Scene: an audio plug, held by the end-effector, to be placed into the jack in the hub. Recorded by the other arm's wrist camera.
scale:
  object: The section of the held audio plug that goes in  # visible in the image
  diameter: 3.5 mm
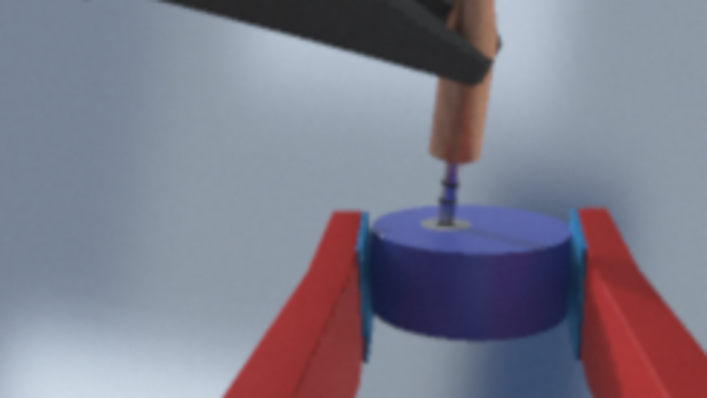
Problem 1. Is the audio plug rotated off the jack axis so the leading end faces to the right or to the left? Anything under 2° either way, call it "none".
left

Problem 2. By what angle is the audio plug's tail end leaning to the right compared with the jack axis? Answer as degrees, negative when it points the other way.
6

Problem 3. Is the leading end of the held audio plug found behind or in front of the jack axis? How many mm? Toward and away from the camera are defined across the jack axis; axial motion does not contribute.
Can't tell exactly from this view: somewhere between 6.0 mm in front and 4.0 mm behind. I'd look again from closer, or from another side.

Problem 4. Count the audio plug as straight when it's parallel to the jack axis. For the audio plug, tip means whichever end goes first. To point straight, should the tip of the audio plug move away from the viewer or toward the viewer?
toward

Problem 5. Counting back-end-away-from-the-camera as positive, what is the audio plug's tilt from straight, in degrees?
-13 degrees

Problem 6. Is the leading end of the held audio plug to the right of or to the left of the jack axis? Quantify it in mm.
left, 0.1 mm

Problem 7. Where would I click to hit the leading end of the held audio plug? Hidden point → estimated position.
(445, 221)

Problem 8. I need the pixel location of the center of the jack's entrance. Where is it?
(445, 224)

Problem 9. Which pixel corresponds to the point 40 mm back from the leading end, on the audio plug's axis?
(473, 17)

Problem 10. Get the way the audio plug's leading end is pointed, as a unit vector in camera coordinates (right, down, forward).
[-0.12, 0.90, 0.41]

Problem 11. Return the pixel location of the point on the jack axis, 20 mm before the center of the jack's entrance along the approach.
(448, 119)

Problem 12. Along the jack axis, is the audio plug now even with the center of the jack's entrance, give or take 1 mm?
yes

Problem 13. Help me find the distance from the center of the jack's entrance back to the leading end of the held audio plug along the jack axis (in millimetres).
0.6 mm

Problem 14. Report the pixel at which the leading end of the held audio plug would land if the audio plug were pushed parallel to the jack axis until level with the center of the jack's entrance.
(444, 224)

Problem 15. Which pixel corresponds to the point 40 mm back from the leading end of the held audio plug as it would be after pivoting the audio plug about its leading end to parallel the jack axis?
(450, 8)

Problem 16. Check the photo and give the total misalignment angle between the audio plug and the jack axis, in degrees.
14°
